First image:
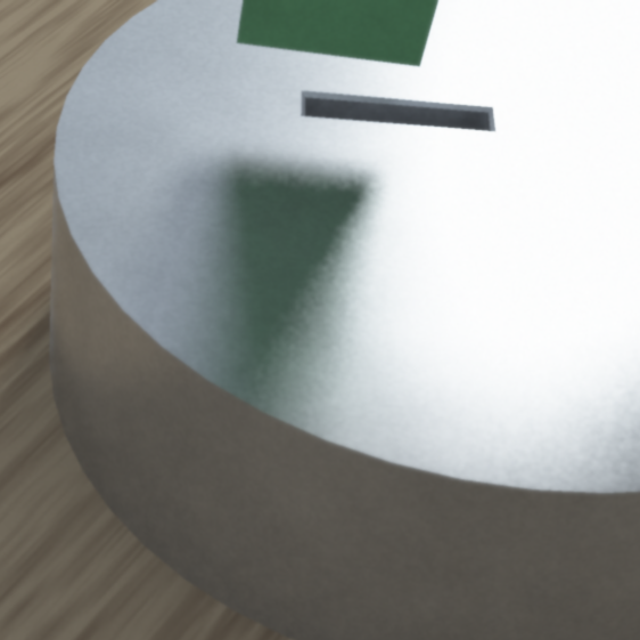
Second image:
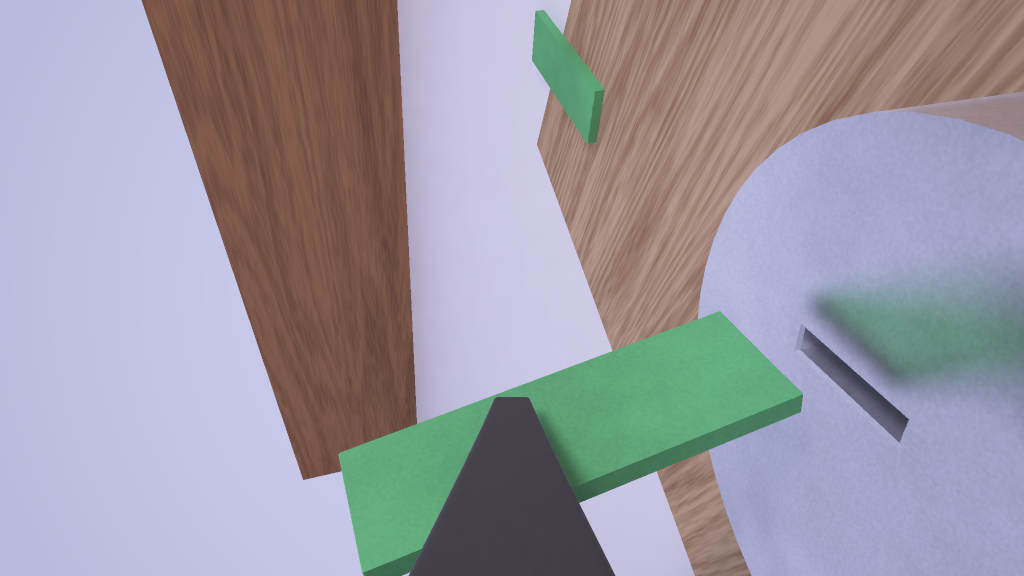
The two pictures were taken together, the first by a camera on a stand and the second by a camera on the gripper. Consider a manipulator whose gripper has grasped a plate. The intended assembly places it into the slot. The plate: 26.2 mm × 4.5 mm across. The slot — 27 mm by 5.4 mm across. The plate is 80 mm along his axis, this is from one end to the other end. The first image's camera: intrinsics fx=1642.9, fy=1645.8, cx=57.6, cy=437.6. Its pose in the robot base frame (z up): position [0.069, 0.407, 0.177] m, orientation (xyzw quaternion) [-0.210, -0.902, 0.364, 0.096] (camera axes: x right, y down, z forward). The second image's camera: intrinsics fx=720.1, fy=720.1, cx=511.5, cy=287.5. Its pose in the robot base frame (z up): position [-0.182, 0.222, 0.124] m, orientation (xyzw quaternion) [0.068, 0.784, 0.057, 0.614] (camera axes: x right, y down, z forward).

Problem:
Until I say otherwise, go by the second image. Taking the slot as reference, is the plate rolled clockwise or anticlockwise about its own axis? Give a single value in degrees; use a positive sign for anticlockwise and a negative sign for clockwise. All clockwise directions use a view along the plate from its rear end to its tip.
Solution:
-2.0
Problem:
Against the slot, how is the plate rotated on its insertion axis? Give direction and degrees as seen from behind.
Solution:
Clockwise 2.0°
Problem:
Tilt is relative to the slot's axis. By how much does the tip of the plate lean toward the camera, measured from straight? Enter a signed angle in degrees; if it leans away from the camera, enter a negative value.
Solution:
5.4°
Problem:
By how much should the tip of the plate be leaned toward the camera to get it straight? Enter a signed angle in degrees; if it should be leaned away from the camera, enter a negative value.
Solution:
-5.4°
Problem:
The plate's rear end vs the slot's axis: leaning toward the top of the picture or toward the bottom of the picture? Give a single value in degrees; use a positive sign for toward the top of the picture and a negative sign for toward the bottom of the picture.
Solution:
-7.9
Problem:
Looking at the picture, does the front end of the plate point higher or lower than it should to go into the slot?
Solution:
higher
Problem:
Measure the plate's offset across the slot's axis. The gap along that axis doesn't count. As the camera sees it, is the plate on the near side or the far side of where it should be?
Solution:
the far side
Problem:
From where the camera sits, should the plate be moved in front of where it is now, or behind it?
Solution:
in front
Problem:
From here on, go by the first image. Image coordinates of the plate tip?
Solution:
x=328, y=45
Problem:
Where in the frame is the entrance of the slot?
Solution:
x=397, y=111
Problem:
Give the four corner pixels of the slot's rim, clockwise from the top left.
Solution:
x=305, y=93, x=489, y=108, x=491, y=129, x=305, y=114
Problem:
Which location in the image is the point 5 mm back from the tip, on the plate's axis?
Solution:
x=334, y=18
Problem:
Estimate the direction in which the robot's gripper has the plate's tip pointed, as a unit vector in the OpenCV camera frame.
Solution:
[-0.03, 0.57, 0.82]
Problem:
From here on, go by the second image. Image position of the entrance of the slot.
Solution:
x=846, y=381
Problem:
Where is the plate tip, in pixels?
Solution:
x=758, y=358
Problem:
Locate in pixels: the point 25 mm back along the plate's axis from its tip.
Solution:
x=640, y=404
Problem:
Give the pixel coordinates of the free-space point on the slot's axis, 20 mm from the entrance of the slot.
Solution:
x=748, y=405
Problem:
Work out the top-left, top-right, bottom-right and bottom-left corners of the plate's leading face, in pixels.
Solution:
x=720, y=310, x=803, y=394, x=801, y=411, x=720, y=327
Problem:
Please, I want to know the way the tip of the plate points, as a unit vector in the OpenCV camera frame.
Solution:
[0.93, -0.32, 0.18]
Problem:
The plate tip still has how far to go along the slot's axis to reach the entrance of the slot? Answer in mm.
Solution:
10.4 mm
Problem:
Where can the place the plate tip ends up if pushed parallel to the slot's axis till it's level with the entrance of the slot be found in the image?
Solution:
x=805, y=347
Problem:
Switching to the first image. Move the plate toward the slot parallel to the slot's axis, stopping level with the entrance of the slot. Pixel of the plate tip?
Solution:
x=319, y=106
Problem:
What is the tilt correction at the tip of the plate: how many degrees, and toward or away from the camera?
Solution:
9.1° toward the camera
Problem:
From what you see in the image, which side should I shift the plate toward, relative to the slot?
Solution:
The right
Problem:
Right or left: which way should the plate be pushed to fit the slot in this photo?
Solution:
It should be pushed to the right.
